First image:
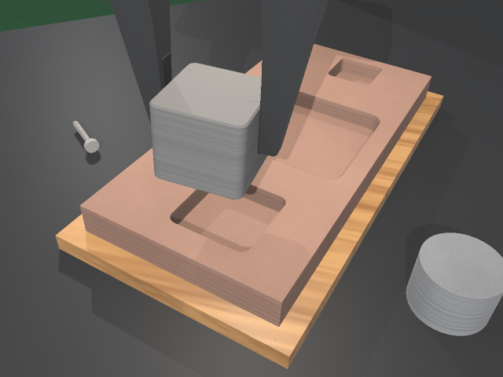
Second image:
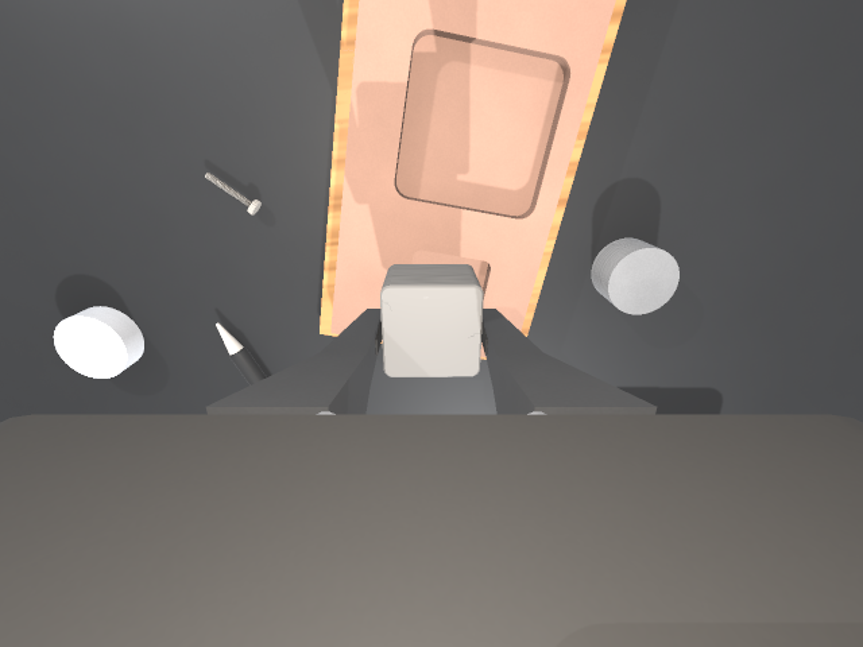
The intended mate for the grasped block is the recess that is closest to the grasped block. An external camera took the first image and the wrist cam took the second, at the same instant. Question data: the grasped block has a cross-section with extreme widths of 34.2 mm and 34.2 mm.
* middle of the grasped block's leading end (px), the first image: (213, 163)
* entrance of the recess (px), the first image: (229, 209)
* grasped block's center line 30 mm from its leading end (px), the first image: (215, 92)
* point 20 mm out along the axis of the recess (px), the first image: (229, 169)
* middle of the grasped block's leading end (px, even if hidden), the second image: (430, 304)
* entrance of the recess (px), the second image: (446, 293)
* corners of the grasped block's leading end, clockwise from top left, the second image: (389, 265), (472, 265), (469, 341), (392, 341)
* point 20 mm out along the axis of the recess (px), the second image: (447, 308)
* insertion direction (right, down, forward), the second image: [0.00, -0.39, 0.92]
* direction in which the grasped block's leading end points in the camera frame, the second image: [-0.01, -0.37, 0.93]
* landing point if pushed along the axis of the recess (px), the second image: (430, 289)
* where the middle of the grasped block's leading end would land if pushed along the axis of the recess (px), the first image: (214, 202)
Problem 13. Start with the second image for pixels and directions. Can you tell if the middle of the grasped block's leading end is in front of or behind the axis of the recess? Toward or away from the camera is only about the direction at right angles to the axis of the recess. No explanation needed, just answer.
in front
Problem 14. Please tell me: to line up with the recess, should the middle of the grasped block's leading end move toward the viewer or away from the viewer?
away
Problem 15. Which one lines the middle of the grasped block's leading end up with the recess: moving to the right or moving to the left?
right
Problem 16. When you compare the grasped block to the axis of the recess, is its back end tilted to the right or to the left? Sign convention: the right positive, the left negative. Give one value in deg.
+1
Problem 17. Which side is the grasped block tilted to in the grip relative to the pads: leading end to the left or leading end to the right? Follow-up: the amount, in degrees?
left, 1°
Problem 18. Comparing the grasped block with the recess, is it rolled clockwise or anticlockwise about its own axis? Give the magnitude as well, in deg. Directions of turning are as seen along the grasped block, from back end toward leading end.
anticlockwise, 10°
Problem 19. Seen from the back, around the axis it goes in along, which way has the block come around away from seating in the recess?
Counterclockwise
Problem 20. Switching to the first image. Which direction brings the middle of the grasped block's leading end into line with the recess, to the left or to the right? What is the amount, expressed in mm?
right, 6 mm
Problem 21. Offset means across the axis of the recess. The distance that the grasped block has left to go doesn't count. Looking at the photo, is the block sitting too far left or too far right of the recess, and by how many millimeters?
Too far left, 6 mm
